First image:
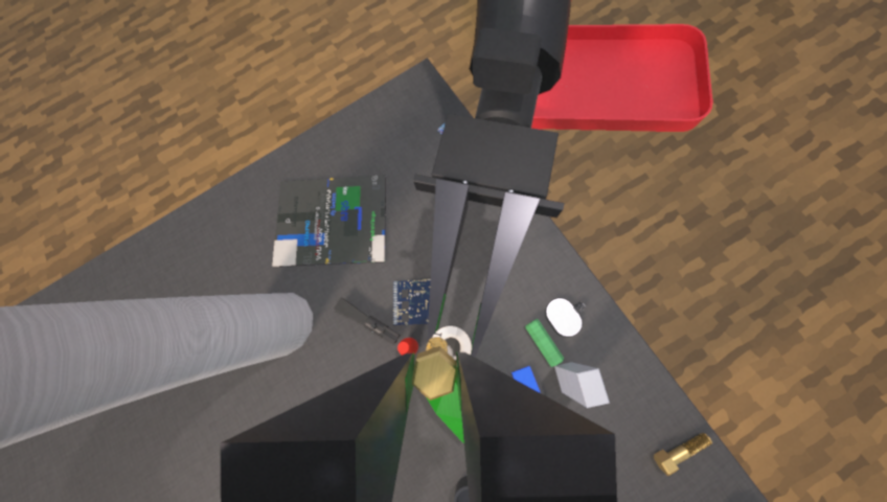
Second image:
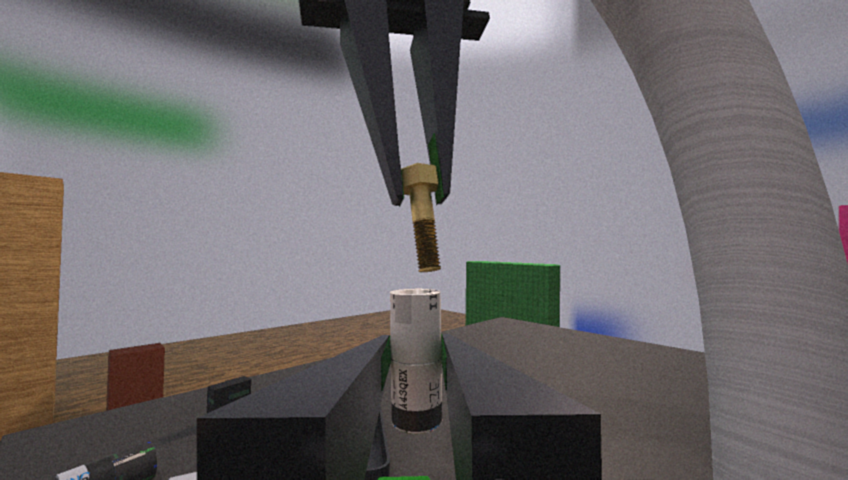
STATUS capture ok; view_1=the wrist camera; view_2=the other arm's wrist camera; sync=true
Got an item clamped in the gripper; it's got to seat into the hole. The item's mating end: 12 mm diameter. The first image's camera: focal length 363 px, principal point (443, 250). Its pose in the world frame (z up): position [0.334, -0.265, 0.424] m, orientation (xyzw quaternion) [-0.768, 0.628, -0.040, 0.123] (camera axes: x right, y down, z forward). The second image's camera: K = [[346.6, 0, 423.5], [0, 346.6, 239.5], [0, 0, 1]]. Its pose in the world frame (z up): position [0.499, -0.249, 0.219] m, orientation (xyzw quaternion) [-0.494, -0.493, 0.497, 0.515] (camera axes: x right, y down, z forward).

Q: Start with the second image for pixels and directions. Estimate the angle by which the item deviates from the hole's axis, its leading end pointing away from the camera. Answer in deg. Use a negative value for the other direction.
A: -11
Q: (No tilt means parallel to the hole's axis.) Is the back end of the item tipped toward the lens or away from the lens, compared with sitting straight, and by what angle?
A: Away from the lens, 11°
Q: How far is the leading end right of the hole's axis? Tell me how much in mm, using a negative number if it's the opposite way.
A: 7.3
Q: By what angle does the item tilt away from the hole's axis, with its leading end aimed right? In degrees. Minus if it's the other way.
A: 6
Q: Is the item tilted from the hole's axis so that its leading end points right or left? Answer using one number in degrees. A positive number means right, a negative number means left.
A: 6
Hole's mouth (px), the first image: (450, 347)
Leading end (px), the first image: (437, 346)
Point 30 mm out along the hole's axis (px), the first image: (447, 348)
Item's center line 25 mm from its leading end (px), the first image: (436, 358)
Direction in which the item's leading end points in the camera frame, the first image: [0.00, 0.02, 1.00]
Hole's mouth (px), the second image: (415, 291)
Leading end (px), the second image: (429, 270)
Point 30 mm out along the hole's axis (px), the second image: (414, 231)
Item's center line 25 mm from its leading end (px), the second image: (423, 222)
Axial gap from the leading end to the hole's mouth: 10.3 mm
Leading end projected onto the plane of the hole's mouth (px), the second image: (430, 291)
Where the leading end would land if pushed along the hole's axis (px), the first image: (438, 346)
